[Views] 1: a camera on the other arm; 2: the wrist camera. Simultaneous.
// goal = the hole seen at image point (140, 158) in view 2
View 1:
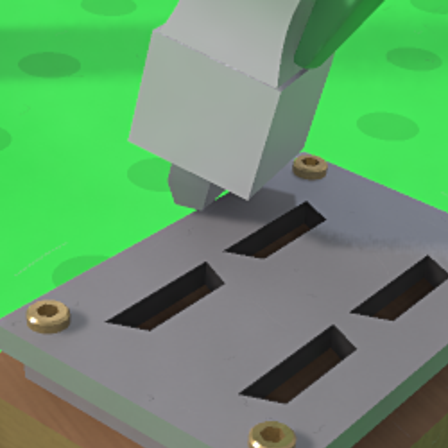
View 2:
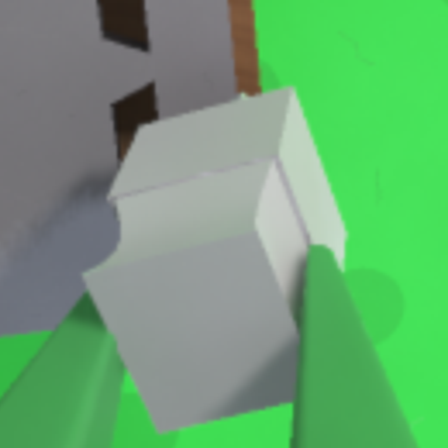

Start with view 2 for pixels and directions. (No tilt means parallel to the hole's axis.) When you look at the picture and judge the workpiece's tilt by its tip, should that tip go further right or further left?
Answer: The tip should go further left.

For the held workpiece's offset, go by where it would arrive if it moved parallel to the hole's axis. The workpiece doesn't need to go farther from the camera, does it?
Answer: Yes, it does.

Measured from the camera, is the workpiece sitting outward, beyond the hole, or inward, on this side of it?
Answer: Inward

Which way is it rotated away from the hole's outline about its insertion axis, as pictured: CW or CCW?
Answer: CCW

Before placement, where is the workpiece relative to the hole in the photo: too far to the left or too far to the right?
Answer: It's too far to the right.

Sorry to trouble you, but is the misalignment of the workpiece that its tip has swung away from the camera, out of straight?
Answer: No

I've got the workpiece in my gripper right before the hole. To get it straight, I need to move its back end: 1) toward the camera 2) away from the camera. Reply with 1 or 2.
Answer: 1

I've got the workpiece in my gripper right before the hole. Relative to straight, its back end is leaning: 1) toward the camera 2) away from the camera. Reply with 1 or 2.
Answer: 2
